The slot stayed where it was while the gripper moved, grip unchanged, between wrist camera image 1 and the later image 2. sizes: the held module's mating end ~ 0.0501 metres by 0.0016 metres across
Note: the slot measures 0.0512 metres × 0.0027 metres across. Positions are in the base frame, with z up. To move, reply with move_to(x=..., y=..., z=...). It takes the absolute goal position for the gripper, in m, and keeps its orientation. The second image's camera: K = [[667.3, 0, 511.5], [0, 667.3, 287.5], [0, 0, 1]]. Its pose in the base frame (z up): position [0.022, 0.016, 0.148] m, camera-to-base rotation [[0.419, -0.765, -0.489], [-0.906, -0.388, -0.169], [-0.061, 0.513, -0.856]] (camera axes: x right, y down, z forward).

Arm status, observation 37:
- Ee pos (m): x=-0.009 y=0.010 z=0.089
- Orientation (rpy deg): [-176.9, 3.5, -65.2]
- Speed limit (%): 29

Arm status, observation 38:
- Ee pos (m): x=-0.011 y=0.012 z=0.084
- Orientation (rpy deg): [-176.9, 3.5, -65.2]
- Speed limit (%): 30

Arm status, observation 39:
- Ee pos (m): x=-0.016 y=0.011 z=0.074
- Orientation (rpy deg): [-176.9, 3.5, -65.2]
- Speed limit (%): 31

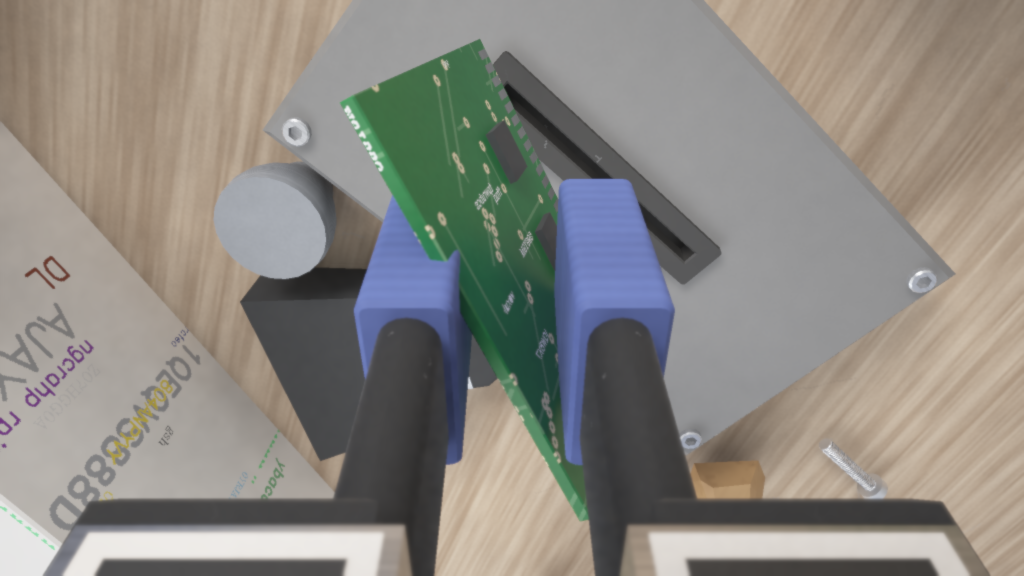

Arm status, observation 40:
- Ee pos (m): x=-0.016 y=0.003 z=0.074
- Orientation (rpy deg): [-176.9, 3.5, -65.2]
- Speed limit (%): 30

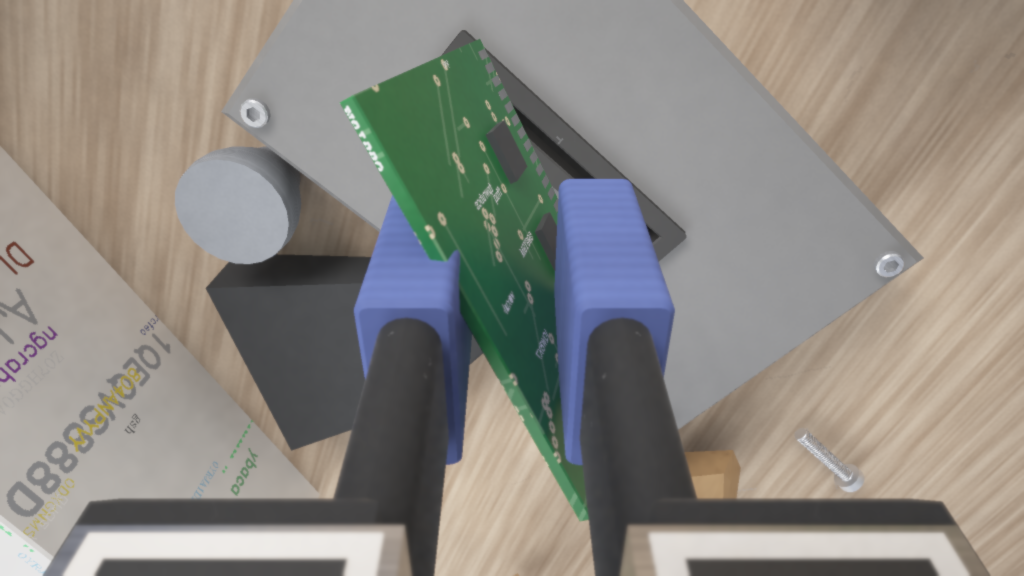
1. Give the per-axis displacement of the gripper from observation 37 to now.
x=-0.007 y=-0.007 z=-0.015
